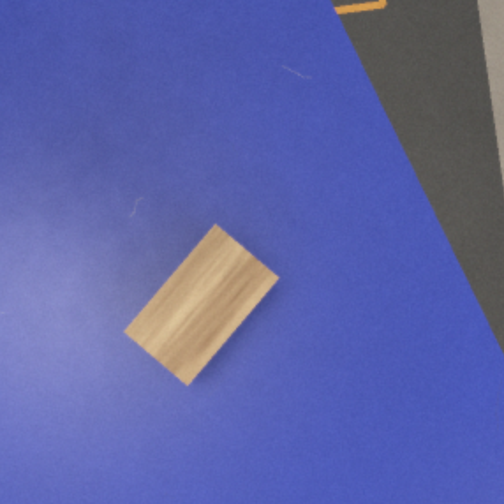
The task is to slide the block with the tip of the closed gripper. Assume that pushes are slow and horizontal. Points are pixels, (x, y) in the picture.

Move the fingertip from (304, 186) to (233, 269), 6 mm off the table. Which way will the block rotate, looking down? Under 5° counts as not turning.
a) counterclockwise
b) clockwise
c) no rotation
c
